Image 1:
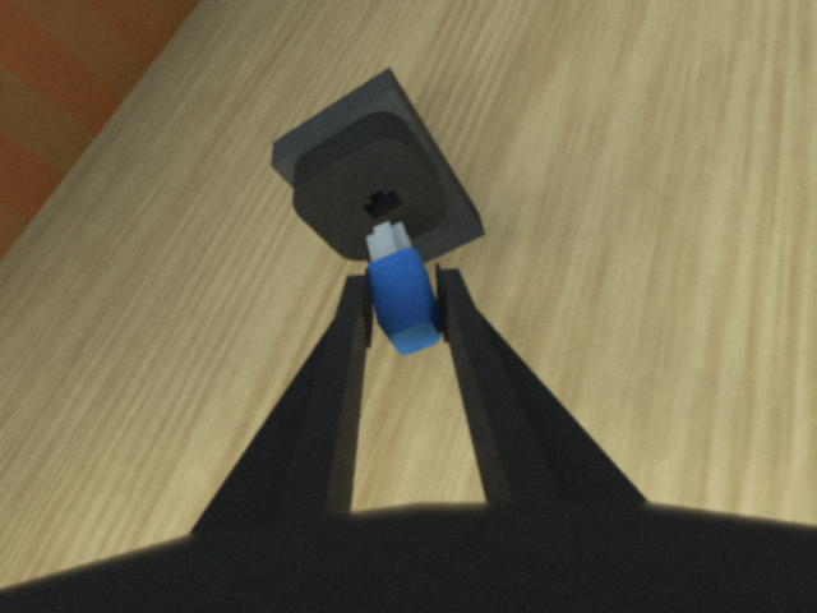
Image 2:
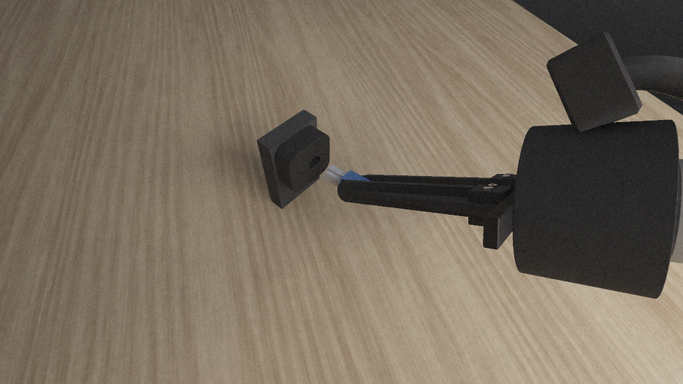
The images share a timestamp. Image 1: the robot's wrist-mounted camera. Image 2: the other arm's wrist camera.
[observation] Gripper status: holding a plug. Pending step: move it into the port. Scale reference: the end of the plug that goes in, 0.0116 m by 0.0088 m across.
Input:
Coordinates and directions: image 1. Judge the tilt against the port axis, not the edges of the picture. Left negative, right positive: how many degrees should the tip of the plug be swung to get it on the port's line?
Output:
5.0°
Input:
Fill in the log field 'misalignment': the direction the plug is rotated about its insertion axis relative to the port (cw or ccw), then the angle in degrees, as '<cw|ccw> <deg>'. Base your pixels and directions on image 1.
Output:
cw 10.2
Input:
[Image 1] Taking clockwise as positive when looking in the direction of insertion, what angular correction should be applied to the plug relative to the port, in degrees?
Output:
-10.2°
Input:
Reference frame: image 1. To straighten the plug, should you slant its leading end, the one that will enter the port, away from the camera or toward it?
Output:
toward
